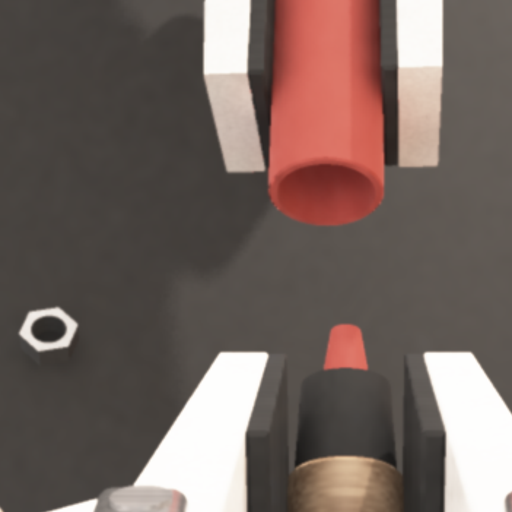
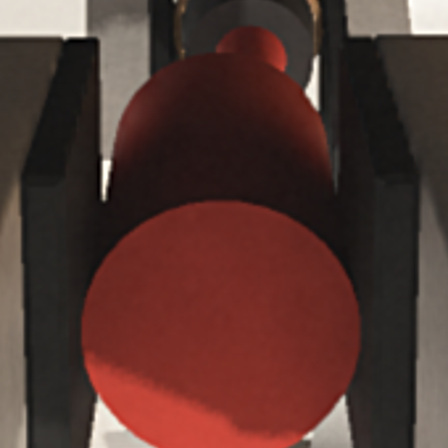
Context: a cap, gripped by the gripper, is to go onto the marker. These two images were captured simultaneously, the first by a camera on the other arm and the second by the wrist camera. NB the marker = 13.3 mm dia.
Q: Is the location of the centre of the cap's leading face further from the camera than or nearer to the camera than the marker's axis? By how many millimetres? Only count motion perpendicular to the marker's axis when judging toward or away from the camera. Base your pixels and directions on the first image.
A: Further, 0.1 mm
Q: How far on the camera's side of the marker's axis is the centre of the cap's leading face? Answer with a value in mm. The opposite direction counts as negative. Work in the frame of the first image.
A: -0.1
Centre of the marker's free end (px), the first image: (345, 331)
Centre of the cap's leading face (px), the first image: (326, 194)
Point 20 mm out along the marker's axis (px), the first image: (345, 208)
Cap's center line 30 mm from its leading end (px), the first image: (327, 34)
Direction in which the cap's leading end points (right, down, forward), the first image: [0.00, 0.91, -0.42]
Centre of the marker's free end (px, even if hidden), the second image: (251, 82)
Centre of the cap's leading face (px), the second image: (220, 155)
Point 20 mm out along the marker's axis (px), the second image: (255, 145)
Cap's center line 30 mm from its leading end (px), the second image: (220, 289)
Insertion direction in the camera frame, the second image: [-0.01, -0.23, 0.97]
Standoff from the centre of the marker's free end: 22.6 mm
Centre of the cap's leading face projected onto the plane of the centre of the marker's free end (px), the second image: (220, 83)
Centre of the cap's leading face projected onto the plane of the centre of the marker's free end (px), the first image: (325, 332)
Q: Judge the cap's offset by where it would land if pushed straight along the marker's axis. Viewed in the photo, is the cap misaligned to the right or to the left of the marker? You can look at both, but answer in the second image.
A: Left
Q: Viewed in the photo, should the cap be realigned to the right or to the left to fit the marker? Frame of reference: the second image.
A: Right
